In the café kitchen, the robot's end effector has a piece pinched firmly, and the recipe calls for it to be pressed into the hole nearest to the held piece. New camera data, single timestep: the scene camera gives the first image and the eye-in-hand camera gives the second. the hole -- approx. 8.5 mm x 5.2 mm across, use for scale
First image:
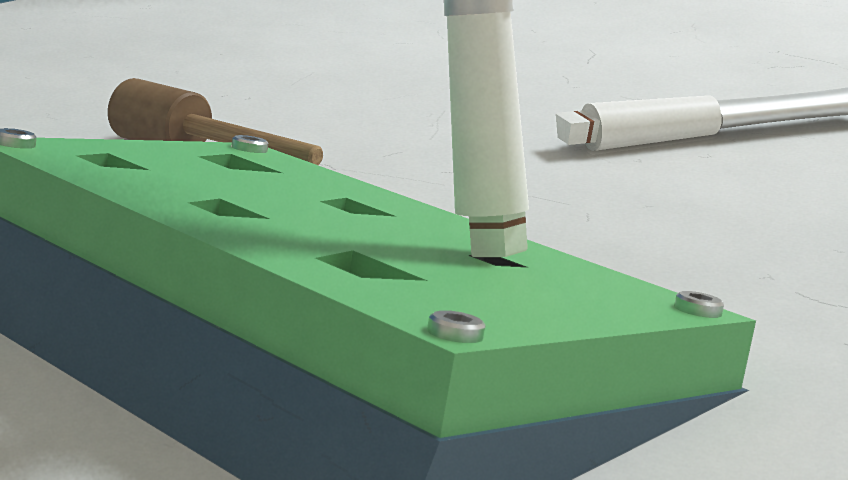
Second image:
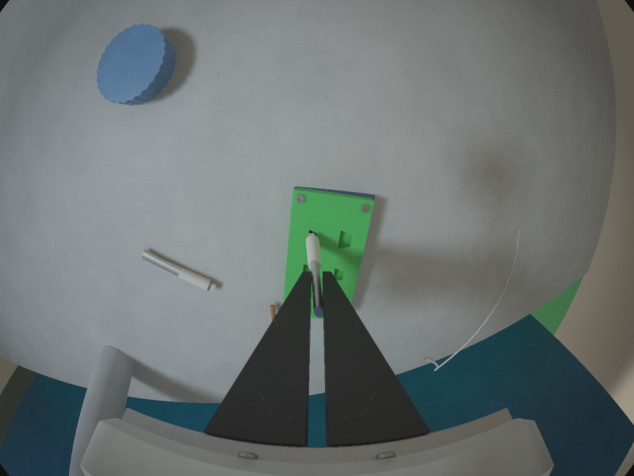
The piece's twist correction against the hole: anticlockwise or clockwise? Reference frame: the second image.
The twist correction is clockwise.
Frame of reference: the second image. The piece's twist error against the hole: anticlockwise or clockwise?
The twist error is anticlockwise.
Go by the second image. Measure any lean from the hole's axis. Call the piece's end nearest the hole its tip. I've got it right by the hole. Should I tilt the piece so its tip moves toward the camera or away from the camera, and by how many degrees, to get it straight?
Tip away from the camera, 11°
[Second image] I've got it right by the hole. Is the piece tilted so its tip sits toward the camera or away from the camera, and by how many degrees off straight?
Tip toward the camera, 11°
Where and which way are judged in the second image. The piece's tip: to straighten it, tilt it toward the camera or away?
Away, by 11°.
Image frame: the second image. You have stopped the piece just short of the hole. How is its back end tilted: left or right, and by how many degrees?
Right, 9°
